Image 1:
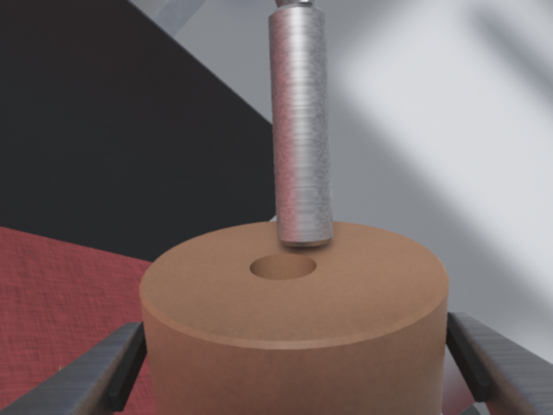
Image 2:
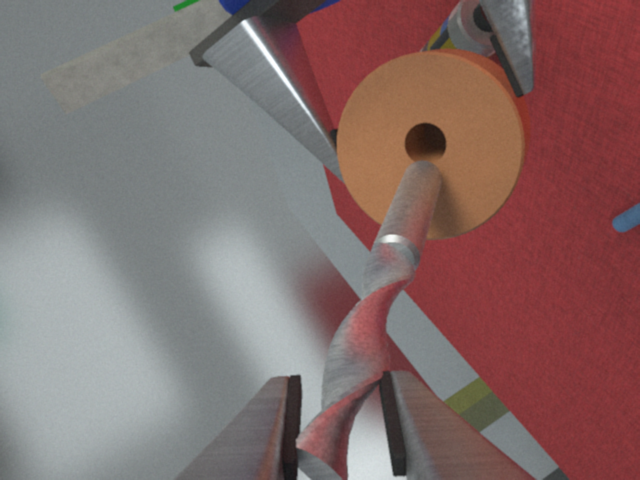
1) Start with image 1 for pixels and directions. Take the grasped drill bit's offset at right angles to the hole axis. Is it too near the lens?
No
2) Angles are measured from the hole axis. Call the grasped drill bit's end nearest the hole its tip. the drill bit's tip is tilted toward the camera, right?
yes
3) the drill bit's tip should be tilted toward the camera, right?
no
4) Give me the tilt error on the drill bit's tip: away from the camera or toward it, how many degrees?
Toward the camera, 11.1°
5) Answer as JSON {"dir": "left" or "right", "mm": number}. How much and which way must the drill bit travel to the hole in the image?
{"dir": "left", "mm": 4}
